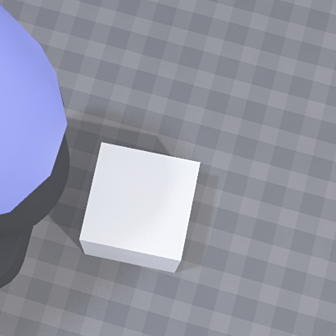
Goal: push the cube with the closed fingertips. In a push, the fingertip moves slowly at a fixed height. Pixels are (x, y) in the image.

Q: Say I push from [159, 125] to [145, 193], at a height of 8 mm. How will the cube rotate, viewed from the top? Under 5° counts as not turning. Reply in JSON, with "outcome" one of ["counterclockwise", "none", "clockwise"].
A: {"outcome": "none"}
